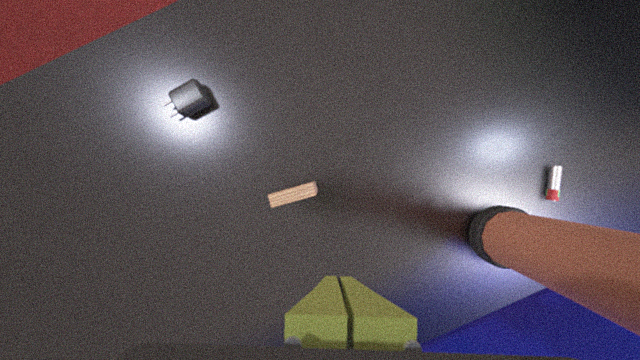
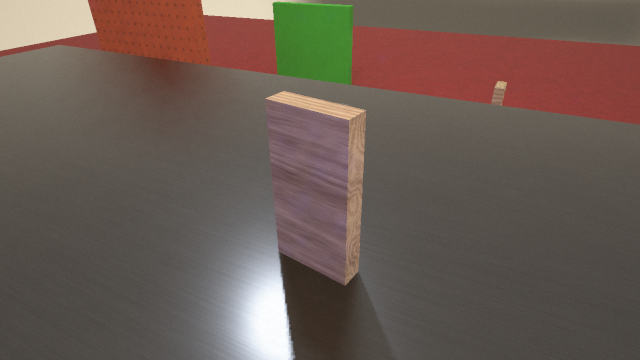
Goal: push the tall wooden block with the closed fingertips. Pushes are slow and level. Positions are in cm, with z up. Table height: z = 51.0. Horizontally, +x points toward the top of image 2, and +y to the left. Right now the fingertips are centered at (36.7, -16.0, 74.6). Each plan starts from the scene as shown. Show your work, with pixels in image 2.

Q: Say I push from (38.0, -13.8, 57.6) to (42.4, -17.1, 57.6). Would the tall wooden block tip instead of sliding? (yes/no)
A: Center of mass: (315, 191)
Path: (247, 217) to (323, 167)
The push is 6.6 cm up, and the edge of the base is 0.8 cm past the center of mass.
Tipping takes table friction over about 0.1, and most tables have more.
Answer: yes

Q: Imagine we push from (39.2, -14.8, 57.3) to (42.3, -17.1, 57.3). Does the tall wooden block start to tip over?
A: Center of mass: (315, 191)
Path: (275, 207) to (324, 173)
The push is 6.3 cm up, and the edge of the base is 0.8 cm past the center of mass.
Tipping takes table friction over about 0.1, and most tables have more.
Answer: Yes.
